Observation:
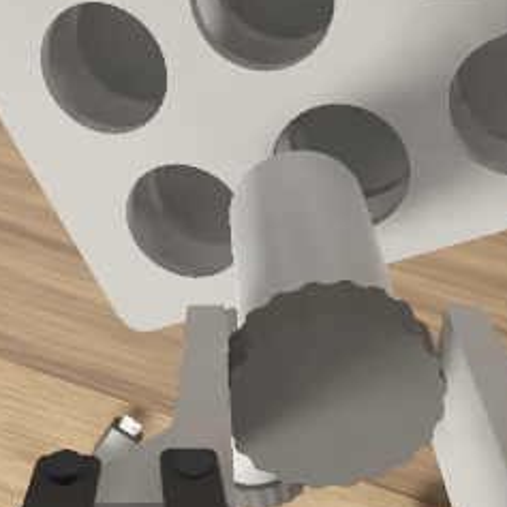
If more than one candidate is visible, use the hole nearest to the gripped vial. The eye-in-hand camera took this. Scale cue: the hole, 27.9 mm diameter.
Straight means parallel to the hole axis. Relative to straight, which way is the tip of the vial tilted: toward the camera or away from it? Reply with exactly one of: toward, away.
away

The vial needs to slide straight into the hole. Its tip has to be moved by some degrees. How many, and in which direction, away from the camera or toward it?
7 degrees, toward the camera.

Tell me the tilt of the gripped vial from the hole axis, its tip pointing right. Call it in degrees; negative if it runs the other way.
-17

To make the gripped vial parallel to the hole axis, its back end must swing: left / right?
left

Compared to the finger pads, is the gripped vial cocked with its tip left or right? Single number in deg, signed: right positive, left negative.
0

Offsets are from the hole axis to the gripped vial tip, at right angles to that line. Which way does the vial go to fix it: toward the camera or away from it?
Toward the camera, 9.3 mm.

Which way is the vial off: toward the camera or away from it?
Away from the camera, 9.3 mm.

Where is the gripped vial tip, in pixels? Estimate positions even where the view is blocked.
(296, 209)

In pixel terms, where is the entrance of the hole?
(339, 169)

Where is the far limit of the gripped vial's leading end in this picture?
(275, 259)

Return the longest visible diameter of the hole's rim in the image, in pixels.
140 px

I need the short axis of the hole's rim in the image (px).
125 px

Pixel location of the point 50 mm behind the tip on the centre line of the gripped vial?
(324, 357)

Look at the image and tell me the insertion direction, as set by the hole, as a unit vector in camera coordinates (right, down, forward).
[0.31, -0.54, 0.78]

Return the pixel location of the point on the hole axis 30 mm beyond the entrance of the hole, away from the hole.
(307, 242)

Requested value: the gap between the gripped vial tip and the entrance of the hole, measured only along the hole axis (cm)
0.53 cm

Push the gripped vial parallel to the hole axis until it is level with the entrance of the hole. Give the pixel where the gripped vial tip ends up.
(302, 197)

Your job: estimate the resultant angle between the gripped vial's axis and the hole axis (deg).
18°
